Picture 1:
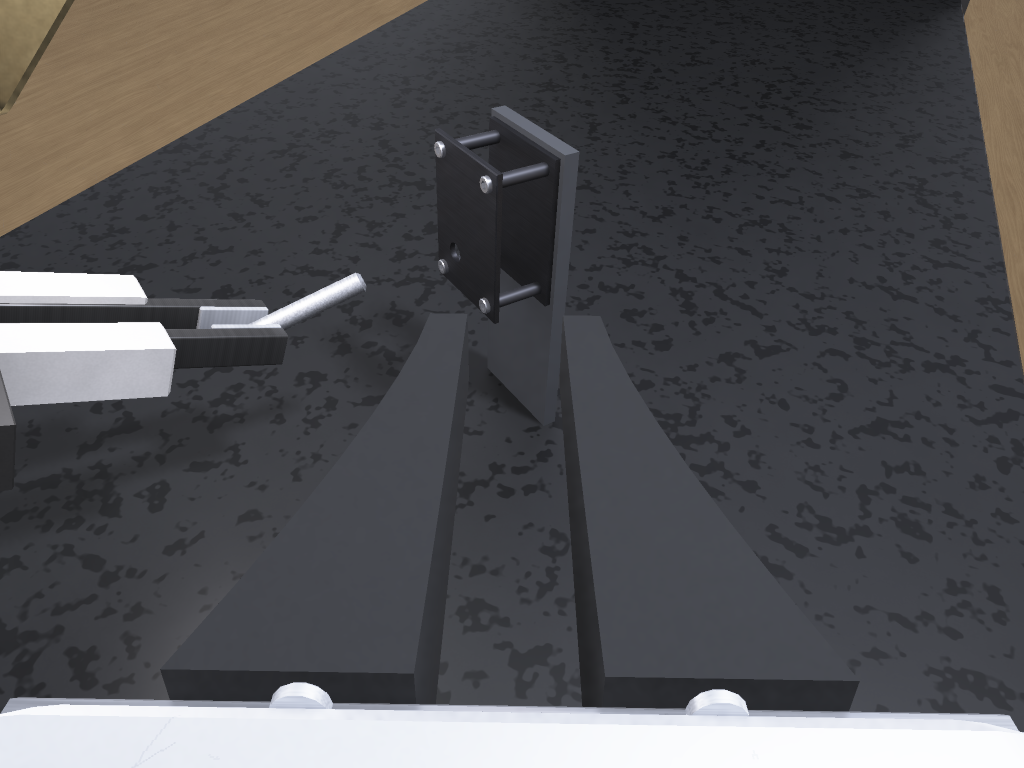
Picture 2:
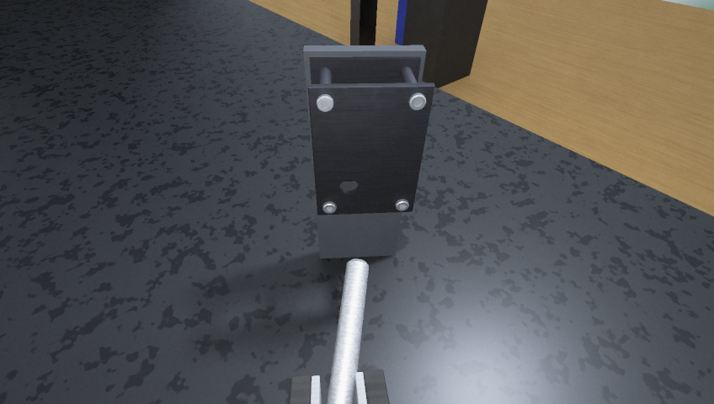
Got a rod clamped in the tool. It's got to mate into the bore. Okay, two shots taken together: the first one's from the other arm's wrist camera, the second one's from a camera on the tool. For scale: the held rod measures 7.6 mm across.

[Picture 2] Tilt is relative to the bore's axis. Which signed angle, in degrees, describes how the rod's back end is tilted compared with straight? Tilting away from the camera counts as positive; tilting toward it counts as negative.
+18°
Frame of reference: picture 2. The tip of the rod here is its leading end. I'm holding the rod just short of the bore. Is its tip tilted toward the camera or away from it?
Toward the camera.
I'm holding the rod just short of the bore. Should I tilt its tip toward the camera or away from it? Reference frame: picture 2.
Away from the camera.
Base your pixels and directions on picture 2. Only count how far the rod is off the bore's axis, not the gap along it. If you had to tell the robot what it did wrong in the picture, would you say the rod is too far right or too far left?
I'd say it's too far right.
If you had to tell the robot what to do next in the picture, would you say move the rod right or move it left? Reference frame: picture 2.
I'd say move it left.
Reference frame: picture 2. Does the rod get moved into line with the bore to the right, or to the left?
left
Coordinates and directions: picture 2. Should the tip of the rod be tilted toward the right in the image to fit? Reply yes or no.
no
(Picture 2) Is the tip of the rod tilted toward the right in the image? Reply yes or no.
yes
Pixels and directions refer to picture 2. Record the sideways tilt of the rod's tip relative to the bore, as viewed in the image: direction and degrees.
Right, 12°
